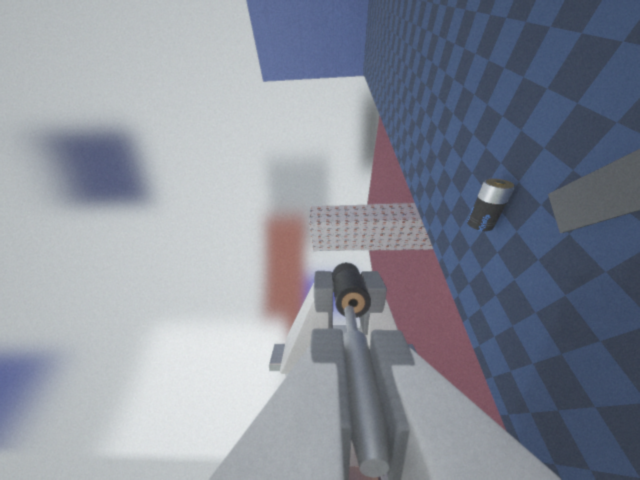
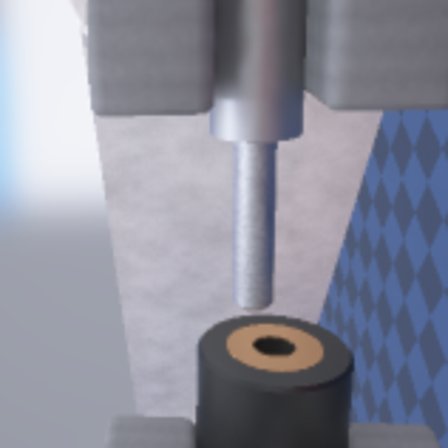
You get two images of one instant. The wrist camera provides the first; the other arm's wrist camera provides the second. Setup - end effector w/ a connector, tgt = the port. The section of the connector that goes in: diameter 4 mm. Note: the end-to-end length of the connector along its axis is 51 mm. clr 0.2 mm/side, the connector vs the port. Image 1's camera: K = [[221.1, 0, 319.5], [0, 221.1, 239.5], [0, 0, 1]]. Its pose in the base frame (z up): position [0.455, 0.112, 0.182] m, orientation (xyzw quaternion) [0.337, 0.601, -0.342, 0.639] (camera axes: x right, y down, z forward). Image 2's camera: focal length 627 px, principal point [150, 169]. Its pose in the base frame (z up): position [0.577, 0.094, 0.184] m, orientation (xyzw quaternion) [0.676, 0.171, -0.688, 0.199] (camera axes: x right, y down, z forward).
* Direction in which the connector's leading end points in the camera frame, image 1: [0.03, -0.30, 0.95]
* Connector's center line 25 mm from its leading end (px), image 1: [356, 357]
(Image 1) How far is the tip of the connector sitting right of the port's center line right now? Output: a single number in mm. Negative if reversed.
-2.2
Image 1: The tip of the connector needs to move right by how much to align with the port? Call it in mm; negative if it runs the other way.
+2.2
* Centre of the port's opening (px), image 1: [353, 303]
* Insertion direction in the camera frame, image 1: [0.01, -0.25, 0.97]
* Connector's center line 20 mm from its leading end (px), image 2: [256, 111]
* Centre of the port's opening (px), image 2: [274, 346]
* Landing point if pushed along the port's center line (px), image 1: [347, 303]
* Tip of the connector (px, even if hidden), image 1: [349, 309]
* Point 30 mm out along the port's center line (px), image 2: [287, 52]
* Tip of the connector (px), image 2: [253, 305]
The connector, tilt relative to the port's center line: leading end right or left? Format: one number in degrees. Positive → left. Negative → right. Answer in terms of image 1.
-2
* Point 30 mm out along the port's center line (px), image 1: [366, 355]
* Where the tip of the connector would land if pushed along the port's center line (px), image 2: [252, 346]
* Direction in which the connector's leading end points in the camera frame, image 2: [0.03, 0.96, 0.26]
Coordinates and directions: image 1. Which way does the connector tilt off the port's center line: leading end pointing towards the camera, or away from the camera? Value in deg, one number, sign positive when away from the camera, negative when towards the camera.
-2
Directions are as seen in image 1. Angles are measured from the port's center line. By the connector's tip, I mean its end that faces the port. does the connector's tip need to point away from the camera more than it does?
yes
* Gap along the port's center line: 4.6 mm
